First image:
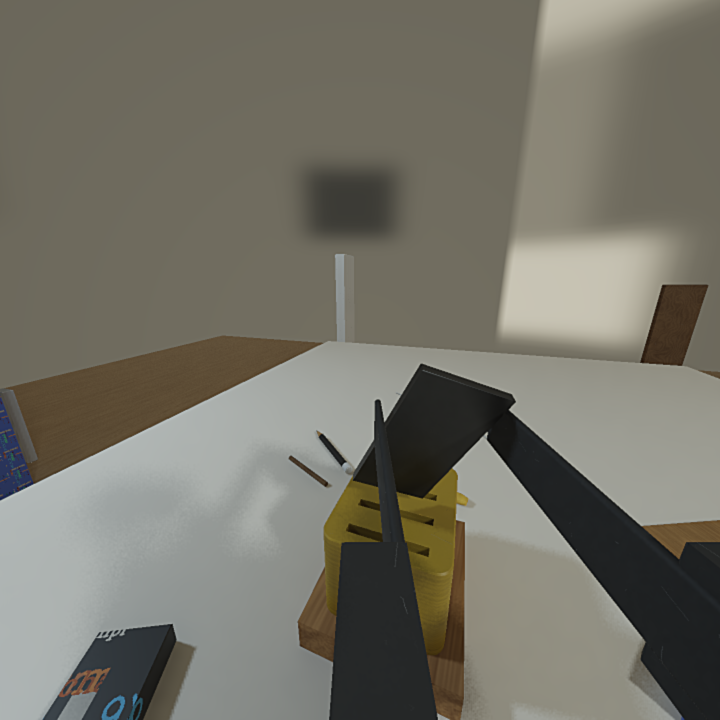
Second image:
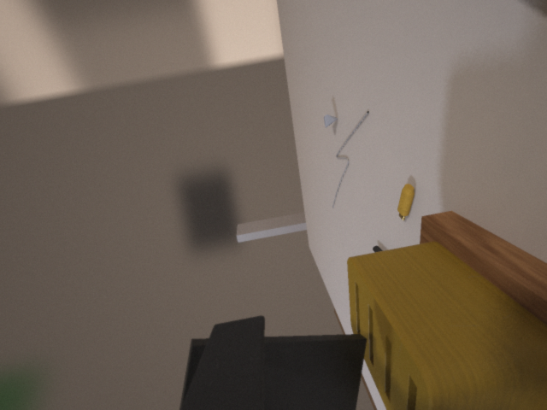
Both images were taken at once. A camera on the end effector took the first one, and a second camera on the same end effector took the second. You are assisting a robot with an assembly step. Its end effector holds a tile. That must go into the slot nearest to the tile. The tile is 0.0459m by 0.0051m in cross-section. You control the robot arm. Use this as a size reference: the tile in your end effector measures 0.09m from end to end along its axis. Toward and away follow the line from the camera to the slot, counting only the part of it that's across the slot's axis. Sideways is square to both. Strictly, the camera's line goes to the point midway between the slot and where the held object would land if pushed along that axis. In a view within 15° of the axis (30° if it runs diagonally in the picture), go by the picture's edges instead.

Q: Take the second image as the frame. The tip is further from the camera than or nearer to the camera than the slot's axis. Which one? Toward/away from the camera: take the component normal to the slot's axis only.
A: further

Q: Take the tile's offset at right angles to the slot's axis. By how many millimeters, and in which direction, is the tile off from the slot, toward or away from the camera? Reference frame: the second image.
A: 5 mm away from the camera

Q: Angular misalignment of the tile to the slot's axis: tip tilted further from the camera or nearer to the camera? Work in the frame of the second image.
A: further

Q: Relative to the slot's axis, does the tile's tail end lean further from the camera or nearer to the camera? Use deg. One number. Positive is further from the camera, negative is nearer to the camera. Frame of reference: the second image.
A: -28

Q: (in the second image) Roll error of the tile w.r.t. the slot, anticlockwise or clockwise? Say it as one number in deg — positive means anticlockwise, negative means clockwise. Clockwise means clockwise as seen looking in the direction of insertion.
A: 20

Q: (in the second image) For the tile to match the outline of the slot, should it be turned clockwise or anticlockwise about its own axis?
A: clockwise

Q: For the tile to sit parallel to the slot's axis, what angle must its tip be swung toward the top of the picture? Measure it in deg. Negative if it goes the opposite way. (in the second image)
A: 3

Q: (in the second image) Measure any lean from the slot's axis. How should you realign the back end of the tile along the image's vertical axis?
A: Tilt it down
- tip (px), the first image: (388, 486)
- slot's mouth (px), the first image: (394, 511)
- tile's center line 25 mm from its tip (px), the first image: (405, 463)
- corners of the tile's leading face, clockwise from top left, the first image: (353, 472), (421, 491), (422, 498), (352, 480)
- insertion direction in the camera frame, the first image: [0.00, 0.96, 0.27]
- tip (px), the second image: (357, 378)
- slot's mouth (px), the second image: (387, 369)
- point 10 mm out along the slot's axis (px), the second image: (369, 373)
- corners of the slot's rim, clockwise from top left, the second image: (385, 334), (391, 343), (389, 402), (384, 391)
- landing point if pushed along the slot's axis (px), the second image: (386, 373)
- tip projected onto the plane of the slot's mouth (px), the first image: (387, 507)

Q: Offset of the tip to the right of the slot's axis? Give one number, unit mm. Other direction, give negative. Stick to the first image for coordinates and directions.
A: -5
